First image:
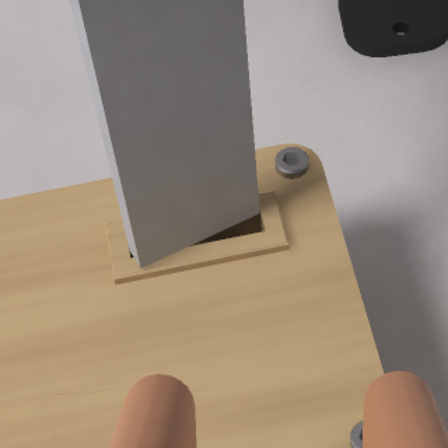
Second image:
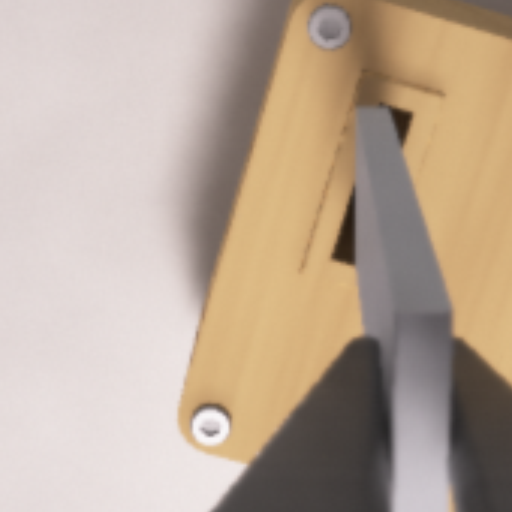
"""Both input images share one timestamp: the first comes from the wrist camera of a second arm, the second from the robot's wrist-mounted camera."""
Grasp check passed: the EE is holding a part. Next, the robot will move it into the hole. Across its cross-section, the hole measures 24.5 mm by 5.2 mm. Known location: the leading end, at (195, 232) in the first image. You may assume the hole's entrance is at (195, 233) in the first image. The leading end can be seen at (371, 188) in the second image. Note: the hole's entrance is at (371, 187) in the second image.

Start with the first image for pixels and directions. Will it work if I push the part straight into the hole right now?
No. Twist the part 17° clockwise, as seen from its tail end. Then push it straight in.
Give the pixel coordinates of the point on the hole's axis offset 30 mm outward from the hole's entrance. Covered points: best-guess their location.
(175, 118)
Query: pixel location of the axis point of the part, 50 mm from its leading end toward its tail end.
(162, 21)
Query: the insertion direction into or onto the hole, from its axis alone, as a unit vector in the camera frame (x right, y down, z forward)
[0.05, 0.48, 0.88]
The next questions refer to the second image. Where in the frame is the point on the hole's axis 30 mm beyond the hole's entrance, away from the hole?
(382, 252)
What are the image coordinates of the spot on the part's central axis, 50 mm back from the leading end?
(394, 307)
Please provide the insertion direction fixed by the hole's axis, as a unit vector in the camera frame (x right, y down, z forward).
[-0.02, -0.27, 0.96]
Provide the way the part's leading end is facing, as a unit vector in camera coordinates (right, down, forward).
[-0.03, -0.26, 0.97]
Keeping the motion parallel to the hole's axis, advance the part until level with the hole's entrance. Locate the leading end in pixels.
(371, 187)
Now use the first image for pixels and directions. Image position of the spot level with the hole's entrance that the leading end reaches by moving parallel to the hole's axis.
(195, 233)
